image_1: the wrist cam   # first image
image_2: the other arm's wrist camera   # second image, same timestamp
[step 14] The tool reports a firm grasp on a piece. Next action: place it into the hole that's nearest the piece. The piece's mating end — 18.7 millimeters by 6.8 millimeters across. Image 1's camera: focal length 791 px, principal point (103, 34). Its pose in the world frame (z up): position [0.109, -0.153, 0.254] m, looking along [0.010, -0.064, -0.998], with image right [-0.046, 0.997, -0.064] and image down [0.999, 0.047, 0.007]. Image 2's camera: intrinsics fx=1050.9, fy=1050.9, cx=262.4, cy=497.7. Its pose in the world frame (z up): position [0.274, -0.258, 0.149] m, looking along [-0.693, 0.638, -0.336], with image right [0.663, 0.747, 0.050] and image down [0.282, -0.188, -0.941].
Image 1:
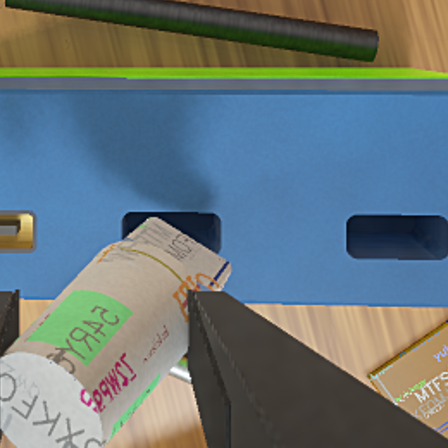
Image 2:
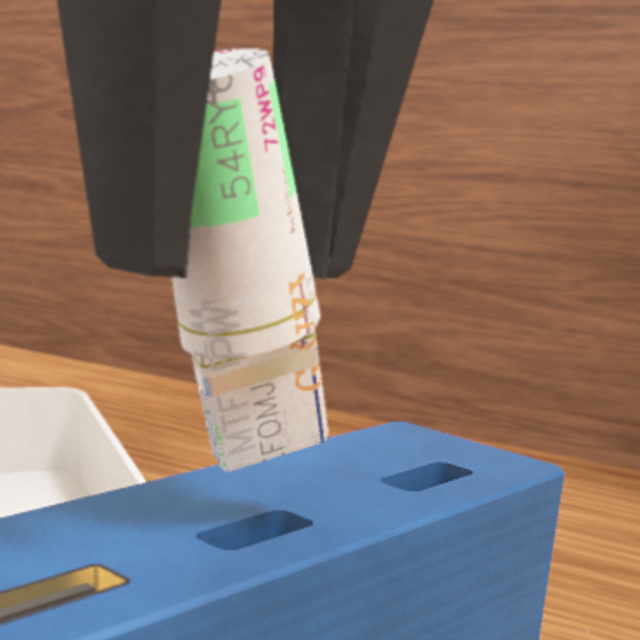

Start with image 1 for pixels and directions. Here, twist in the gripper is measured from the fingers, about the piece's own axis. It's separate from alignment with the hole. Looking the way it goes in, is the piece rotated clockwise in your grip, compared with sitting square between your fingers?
Yes

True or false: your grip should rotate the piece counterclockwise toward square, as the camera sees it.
True

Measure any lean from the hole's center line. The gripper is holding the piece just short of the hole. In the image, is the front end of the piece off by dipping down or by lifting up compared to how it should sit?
up

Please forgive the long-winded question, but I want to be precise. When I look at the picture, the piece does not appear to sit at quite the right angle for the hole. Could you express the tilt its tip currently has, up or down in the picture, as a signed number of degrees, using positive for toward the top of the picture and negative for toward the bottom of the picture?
+4°

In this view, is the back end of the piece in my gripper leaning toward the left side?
Yes

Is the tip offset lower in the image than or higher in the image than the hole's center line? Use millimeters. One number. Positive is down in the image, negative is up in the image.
0.0

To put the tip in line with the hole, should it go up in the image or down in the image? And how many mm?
0.0 mm

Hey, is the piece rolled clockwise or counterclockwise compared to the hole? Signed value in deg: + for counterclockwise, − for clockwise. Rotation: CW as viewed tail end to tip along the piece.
-26

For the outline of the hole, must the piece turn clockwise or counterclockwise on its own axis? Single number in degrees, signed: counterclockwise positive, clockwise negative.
26

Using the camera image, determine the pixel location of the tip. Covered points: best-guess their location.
(185, 252)

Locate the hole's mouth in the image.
(171, 234)

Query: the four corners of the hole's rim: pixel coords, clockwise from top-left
(121, 211), (221, 212), (221, 256), (121, 255)

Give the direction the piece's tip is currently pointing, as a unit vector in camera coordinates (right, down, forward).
[0.39, -0.07, 0.92]

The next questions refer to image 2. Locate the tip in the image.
(270, 447)

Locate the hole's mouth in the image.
(255, 529)

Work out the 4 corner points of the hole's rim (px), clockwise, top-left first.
(189, 535), (280, 508), (319, 523), (228, 552)

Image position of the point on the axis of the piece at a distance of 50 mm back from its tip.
(219, 144)

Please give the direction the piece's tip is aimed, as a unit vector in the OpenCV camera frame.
[0.14, 0.80, 0.58]

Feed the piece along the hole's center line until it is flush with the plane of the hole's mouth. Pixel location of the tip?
(266, 525)

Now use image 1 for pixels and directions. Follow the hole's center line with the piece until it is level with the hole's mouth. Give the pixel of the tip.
(182, 234)
